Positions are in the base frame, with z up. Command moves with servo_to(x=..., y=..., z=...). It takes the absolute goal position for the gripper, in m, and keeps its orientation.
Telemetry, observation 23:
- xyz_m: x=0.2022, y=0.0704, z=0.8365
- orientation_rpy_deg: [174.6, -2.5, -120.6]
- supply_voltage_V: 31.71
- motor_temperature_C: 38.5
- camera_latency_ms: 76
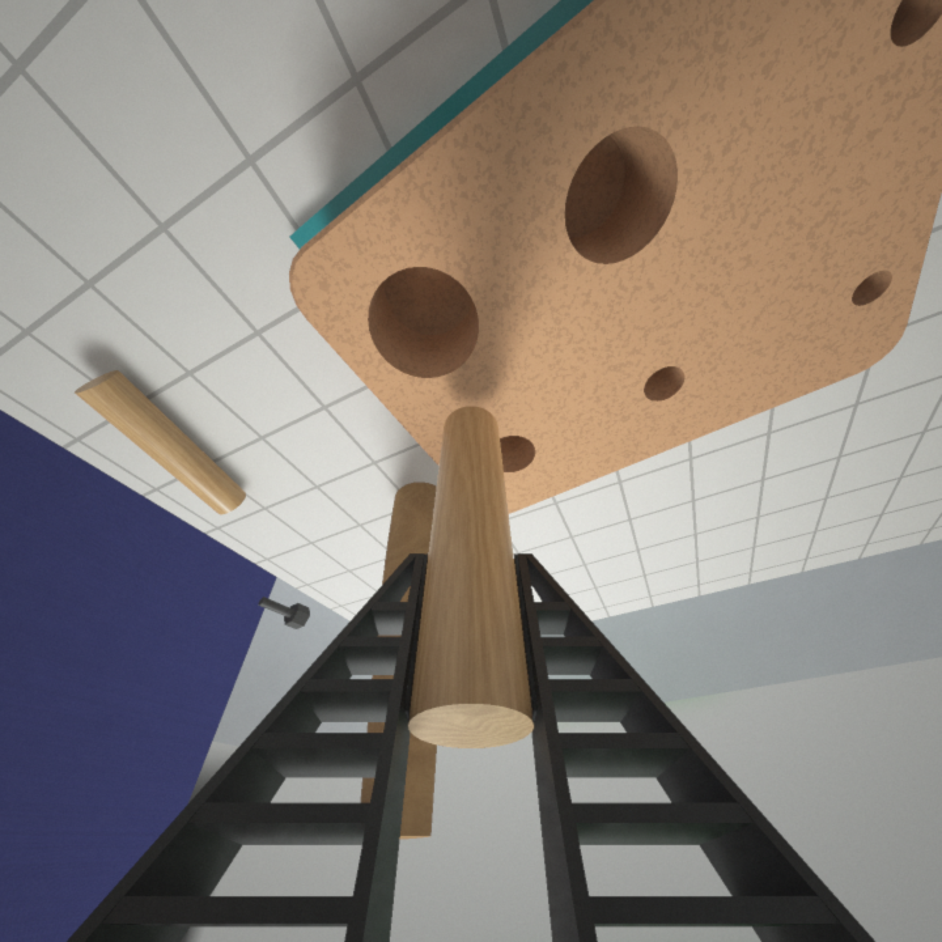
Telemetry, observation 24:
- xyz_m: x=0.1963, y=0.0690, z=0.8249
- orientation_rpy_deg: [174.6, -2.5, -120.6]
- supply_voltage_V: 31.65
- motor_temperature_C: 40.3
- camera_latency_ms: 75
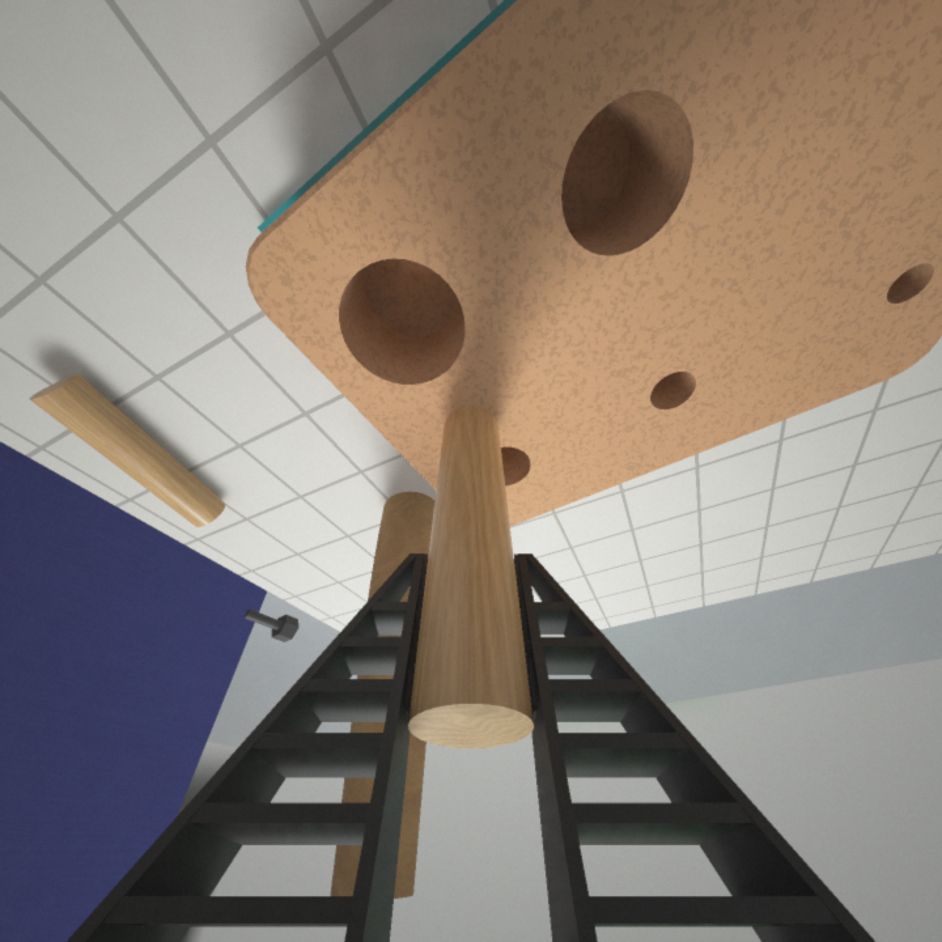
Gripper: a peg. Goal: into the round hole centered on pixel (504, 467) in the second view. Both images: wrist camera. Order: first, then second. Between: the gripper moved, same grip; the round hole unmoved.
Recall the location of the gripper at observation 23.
x=0.2022, y=0.0704, z=0.8365
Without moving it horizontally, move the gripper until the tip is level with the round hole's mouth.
servo_to(x=0.1963, y=0.0690, z=0.8239)
